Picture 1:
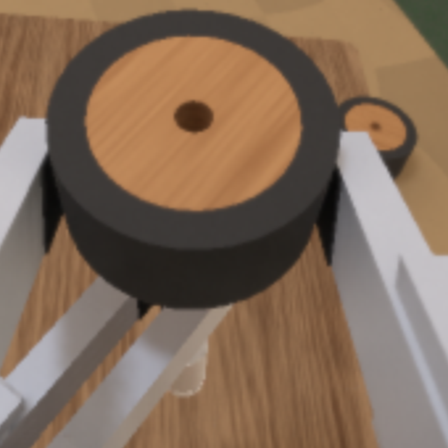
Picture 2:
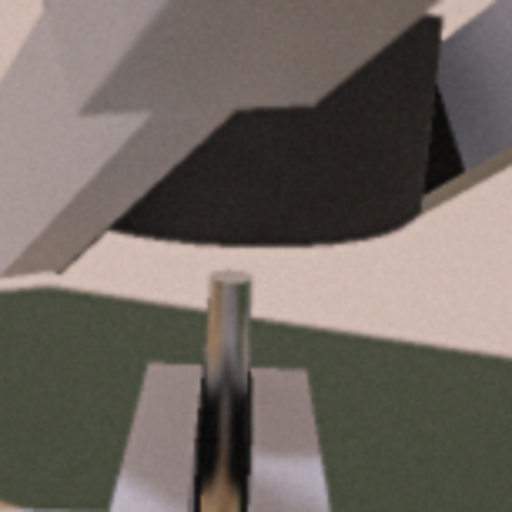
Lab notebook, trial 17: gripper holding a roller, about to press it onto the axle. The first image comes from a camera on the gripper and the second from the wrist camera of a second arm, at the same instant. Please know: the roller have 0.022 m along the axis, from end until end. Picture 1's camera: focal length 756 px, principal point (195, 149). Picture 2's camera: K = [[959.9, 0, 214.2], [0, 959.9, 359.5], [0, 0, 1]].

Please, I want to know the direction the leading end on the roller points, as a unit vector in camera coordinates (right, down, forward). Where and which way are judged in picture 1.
[-0.03, 0.56, 0.83]
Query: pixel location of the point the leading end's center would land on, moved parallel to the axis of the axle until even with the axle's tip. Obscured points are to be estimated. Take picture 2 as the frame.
(231, 276)
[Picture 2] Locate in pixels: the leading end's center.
(234, 202)
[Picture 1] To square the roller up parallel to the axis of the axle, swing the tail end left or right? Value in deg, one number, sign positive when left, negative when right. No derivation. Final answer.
0
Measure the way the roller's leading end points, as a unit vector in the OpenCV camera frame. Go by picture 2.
[-0.04, 0.93, 0.37]
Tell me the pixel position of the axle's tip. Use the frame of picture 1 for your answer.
(189, 217)
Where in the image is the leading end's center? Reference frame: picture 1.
(190, 191)
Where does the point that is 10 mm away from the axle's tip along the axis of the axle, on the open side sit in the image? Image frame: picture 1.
(190, 189)
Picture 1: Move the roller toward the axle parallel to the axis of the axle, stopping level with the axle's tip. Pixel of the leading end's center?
(189, 217)
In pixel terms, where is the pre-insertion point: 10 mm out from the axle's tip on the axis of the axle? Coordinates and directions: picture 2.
(234, 196)
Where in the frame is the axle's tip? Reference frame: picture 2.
(231, 276)
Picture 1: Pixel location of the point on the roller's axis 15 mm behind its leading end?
(192, 142)
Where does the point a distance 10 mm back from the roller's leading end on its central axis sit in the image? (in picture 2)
(238, 117)
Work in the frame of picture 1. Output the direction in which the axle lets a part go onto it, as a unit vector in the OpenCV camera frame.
[-0.03, 0.56, 0.83]
